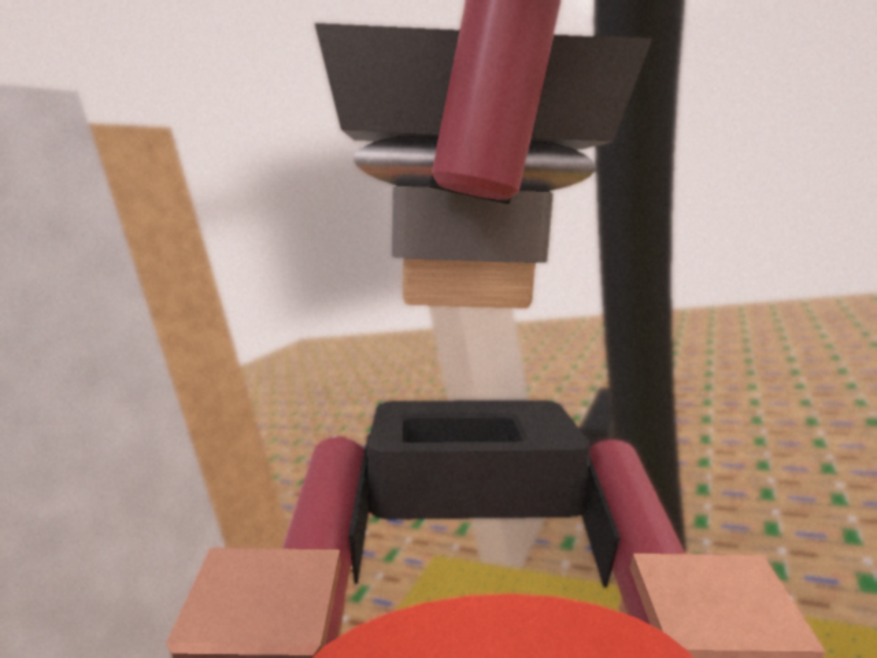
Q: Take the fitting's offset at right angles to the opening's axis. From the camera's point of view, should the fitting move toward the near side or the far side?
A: Toward the far side.
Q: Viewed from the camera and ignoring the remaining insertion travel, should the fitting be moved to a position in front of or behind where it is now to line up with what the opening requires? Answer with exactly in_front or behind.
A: behind
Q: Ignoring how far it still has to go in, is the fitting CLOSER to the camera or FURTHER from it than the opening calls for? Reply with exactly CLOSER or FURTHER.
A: CLOSER
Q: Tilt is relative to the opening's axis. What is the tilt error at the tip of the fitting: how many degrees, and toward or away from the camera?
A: 3° away from the camera
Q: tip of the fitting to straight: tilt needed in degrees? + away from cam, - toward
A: -3°
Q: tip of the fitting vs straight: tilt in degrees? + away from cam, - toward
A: +3°
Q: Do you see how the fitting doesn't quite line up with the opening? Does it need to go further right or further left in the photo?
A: It needs to go further left.
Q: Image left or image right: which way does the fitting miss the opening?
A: Image right
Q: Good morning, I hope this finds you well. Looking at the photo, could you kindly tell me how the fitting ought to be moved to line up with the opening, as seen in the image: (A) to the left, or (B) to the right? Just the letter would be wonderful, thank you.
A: A
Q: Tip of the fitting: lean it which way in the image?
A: Right
